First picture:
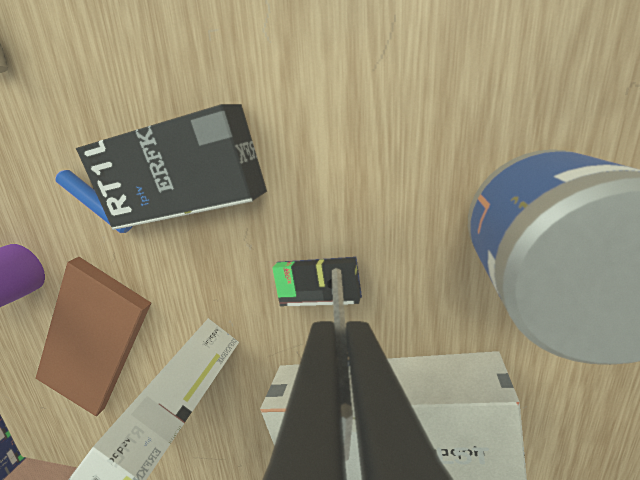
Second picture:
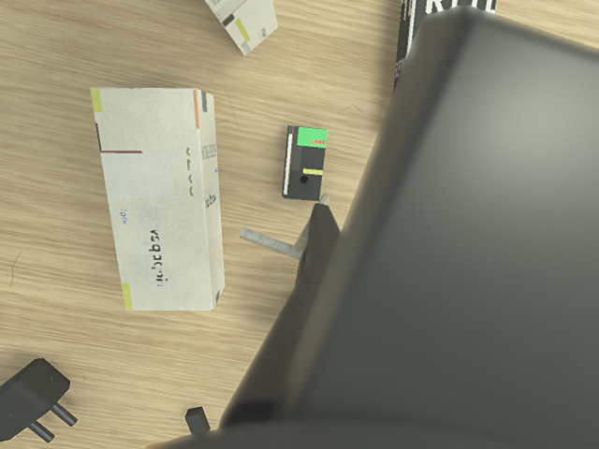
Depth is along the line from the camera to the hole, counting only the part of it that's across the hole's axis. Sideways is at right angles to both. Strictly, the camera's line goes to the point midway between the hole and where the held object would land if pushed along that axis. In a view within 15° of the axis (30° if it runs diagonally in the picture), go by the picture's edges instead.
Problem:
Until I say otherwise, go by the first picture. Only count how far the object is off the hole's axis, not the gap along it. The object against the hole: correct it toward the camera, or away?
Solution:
away
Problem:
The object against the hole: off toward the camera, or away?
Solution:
toward the camera
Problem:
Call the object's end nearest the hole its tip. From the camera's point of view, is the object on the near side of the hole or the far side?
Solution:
The near side.
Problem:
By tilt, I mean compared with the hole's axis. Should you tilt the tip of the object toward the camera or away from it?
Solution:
away
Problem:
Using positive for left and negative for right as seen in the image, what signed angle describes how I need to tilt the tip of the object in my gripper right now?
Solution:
-17.4°
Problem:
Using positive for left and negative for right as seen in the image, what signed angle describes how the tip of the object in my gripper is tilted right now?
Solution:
17.4°
